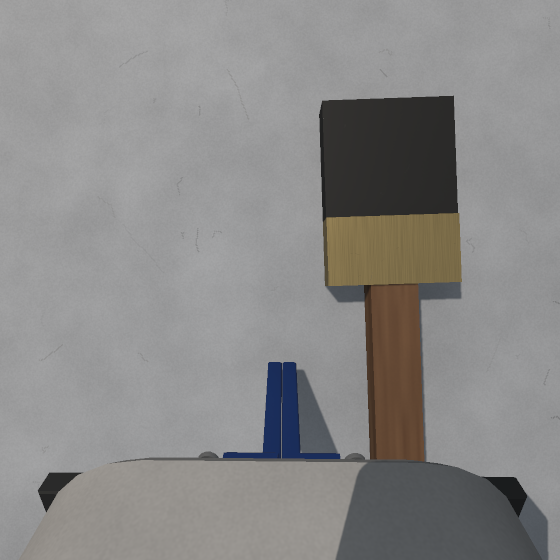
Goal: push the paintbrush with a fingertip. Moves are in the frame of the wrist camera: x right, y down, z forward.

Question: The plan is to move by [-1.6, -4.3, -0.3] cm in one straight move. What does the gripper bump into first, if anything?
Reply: Nothing

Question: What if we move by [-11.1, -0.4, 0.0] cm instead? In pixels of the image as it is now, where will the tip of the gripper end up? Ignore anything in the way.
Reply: [0, 362]
